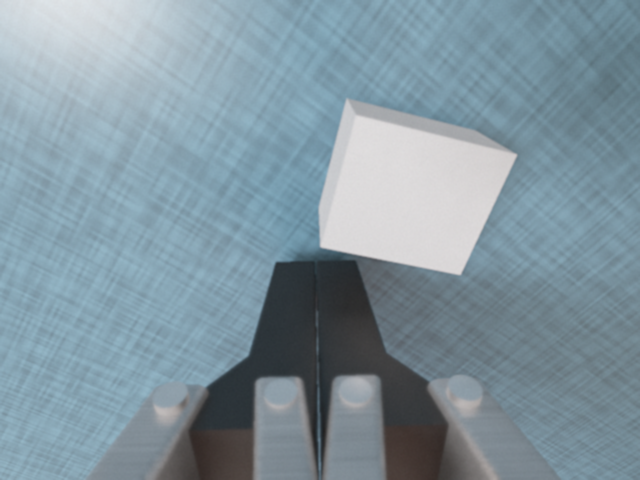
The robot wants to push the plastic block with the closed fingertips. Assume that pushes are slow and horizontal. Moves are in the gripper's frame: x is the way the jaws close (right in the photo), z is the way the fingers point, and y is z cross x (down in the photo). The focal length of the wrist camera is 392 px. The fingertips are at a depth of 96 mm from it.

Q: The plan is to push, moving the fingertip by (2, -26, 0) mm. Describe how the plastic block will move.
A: It slides, and turns clockwise by about 35° (seen from above).
